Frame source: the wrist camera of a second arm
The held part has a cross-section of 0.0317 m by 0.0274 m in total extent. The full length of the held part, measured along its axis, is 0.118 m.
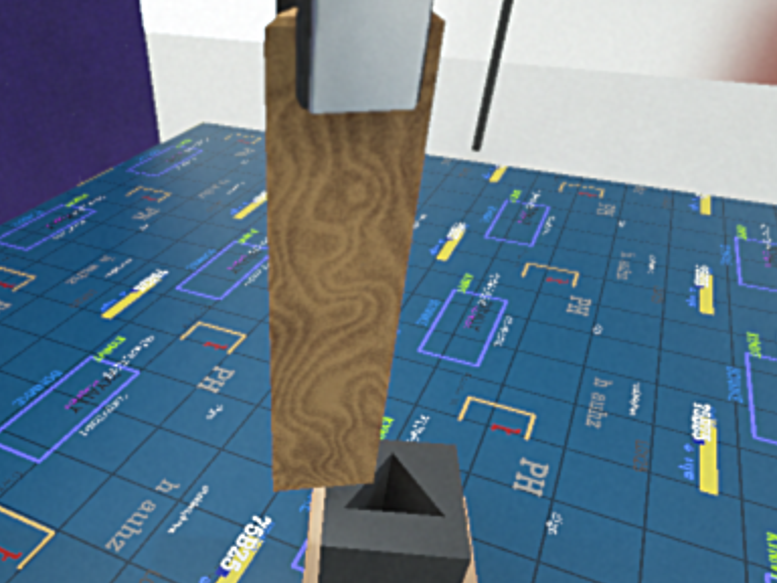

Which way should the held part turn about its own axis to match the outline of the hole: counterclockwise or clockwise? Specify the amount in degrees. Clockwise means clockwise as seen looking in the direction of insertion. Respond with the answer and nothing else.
13.3 degrees clockwise

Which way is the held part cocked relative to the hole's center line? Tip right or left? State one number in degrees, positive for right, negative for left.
0.0
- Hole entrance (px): (393, 491)
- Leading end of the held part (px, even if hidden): (318, 469)
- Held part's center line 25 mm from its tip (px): (321, 409)
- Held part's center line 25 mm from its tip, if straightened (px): (321, 409)
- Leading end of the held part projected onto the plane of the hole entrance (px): (317, 484)
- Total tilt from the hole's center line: 0.0 degrees
